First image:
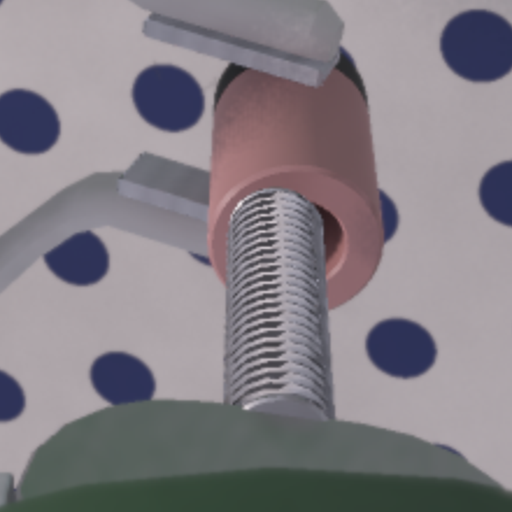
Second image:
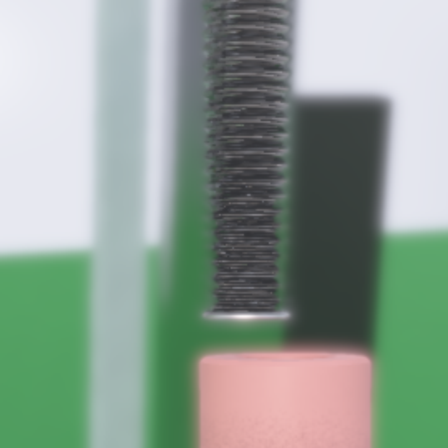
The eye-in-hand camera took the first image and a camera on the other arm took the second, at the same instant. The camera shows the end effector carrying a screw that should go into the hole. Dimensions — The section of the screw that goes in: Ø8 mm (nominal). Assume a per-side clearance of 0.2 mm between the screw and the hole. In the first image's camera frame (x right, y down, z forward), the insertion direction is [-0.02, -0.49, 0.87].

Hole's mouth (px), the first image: (295, 244)
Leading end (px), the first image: (275, 226)
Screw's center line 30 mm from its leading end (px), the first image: (279, 447)
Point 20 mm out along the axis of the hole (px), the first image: (301, 379)
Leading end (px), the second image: (246, 319)
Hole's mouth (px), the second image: (285, 356)
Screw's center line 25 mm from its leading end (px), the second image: (245, 23)
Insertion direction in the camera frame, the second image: [0.00, 1.00, 0.04]
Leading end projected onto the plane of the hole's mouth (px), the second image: (246, 357)
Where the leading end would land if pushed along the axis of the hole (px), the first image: (275, 207)
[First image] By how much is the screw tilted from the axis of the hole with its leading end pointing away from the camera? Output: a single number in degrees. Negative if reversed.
0
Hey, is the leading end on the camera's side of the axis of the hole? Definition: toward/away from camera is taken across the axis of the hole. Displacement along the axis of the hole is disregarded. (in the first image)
Yes
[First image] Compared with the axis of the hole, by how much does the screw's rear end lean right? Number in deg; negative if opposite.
0
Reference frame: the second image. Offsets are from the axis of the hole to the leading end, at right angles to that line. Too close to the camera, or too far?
Too close.
